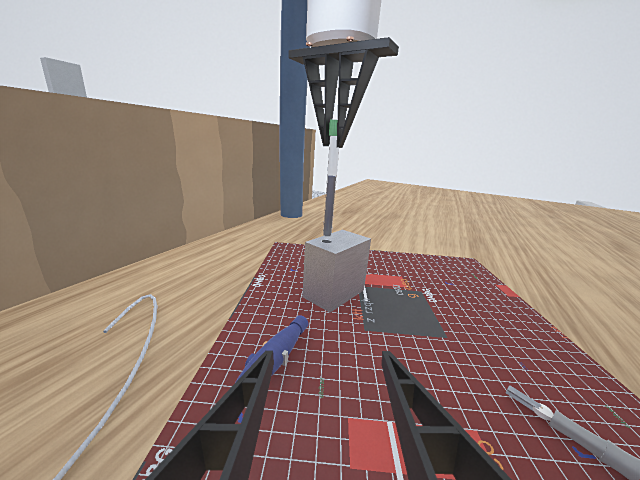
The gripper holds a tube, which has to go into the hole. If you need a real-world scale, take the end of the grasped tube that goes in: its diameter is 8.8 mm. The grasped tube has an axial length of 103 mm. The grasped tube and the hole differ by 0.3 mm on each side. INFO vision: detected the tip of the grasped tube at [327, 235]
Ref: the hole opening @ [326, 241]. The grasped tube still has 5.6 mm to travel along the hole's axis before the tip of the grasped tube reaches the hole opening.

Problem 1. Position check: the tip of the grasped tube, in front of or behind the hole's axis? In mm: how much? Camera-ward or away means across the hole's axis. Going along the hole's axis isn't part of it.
Hard to tell from this view: somewhere between 10.0 mm in front and 2.0 mm behind. A closer look or another angle would help.

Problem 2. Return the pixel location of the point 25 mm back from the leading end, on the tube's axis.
[329, 210]

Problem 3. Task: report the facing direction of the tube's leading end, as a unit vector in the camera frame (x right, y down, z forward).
[-0.07, 0.93, 0.35]

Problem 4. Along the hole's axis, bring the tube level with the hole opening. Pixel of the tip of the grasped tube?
[326, 241]

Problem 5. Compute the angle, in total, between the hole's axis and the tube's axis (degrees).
0
